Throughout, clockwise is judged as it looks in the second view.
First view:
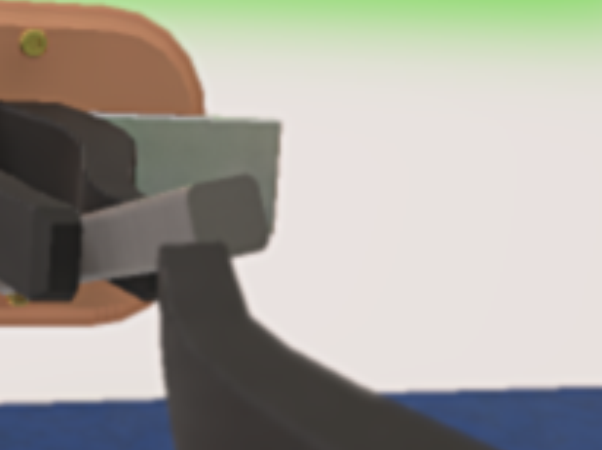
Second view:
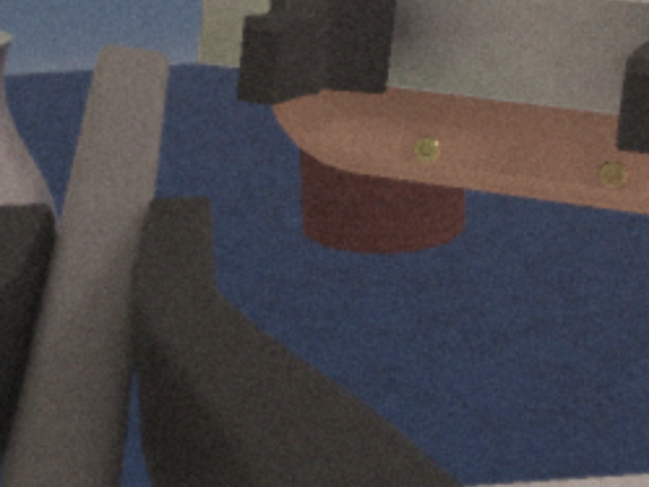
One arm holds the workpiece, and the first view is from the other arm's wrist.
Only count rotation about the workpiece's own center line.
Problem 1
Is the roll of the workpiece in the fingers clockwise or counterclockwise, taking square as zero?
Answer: clockwise
